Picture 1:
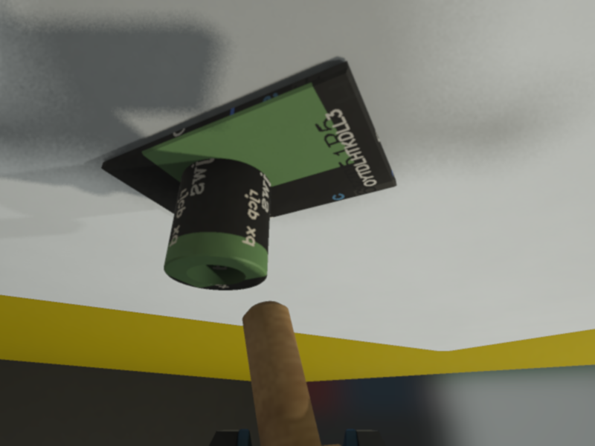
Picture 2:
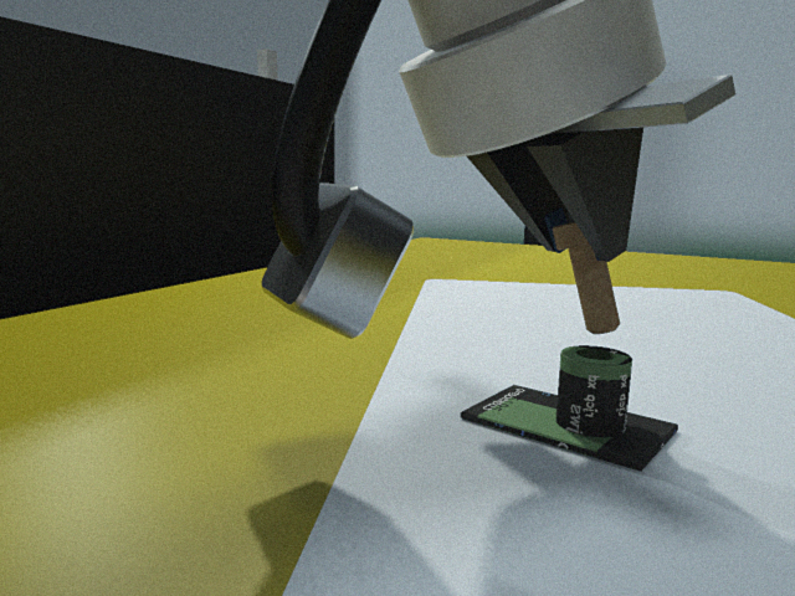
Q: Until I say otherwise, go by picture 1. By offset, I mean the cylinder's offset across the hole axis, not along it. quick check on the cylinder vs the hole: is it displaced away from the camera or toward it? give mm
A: away from the camera, 11.8 mm
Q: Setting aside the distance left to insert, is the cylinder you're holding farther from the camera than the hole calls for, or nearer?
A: Farther
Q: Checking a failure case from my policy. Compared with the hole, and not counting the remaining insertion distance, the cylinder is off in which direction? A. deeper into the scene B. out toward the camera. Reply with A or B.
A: A
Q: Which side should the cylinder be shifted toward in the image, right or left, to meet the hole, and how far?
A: Left, 12.9 mm
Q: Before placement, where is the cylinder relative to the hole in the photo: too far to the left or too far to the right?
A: It's too far to the right.
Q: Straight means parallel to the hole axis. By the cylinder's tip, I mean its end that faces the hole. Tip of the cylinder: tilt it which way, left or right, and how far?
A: 12° to the right
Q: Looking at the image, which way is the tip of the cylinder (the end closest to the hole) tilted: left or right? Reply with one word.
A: left
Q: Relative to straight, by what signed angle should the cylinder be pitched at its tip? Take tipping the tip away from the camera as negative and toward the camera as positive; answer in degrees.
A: +12°
